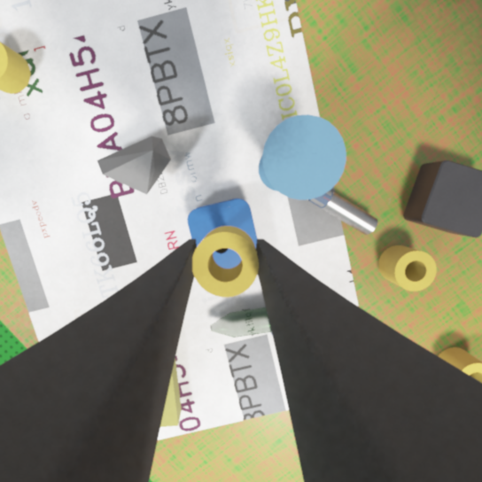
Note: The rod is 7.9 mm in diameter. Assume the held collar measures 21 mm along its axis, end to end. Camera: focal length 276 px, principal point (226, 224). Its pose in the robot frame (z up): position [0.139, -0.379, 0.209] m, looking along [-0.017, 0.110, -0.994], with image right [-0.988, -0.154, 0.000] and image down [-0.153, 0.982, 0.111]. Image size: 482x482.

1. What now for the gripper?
Tilt the held collar's rear end 3° right, pivoting on its leading end. Shift the held collar 3.5 mm left and 3.1 mm toward the top of the picture. Then guide it straight on.

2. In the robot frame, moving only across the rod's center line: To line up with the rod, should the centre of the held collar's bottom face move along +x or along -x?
+x

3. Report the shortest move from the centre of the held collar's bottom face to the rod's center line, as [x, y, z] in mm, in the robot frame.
[3.9, -2.5, 0.0]

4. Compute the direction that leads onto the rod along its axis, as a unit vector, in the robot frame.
[0.00, 0.00, -1.00]

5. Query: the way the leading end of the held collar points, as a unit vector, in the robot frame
[-0.06, -0.02, -1.00]
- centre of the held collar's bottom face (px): (227, 253)
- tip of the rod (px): (221, 246)
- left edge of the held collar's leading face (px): (199, 253)
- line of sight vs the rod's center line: 11°
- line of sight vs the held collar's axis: 14°

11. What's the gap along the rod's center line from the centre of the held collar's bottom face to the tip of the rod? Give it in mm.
Hard to tell from nearly end-on: about 0 to 8 mm. A look from the side would settle it.
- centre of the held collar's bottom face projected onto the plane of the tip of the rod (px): (227, 252)
